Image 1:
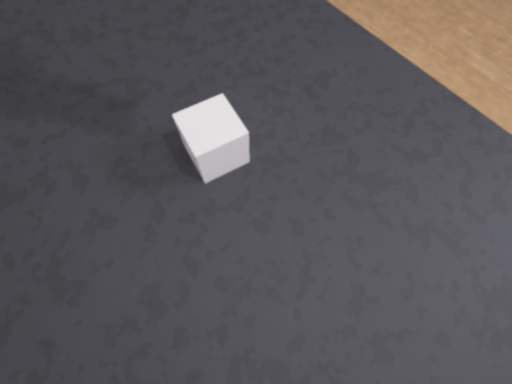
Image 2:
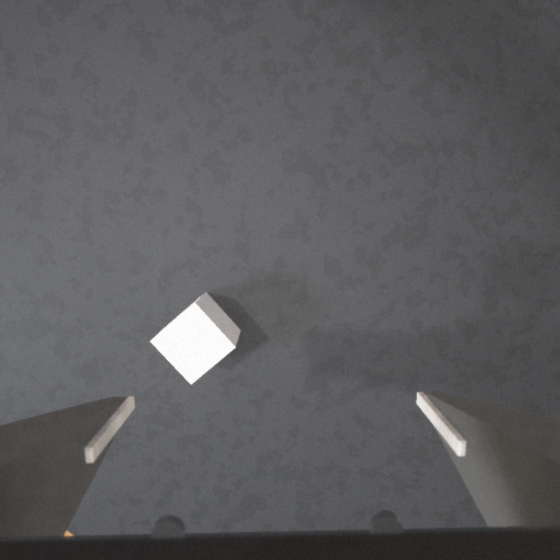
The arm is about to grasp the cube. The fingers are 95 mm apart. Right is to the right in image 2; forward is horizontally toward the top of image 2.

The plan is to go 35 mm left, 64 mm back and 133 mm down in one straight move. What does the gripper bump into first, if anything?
The table
